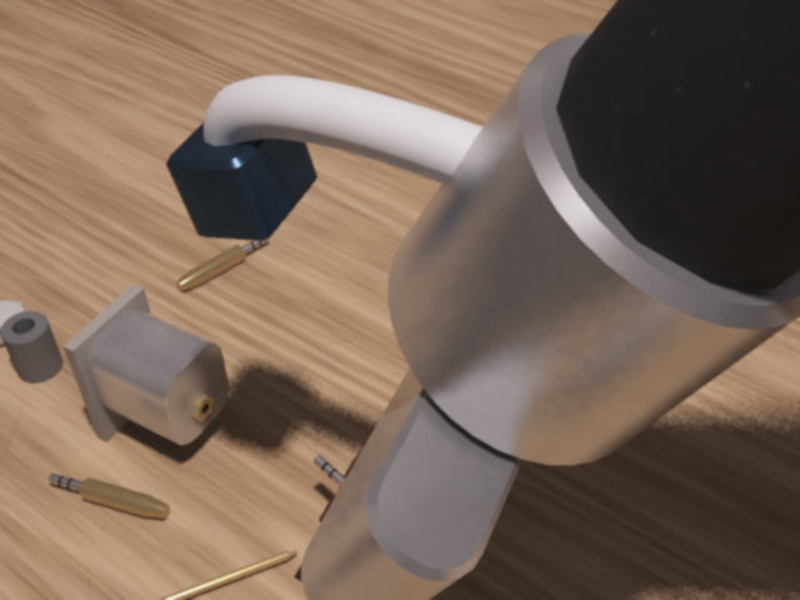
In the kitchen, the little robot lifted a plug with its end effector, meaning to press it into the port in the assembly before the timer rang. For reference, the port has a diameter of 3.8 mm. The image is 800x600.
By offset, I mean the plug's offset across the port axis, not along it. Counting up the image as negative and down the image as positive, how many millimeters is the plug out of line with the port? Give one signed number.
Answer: -1 mm
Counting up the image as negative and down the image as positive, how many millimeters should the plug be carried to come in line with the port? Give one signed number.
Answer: +1 mm
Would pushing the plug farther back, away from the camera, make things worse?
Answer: Yes
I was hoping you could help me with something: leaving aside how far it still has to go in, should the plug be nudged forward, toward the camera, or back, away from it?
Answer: forward
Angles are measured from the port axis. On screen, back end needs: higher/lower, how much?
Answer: Higher, 14°
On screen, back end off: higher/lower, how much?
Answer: Lower, 14°
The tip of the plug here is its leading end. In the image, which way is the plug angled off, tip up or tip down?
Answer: Tip up
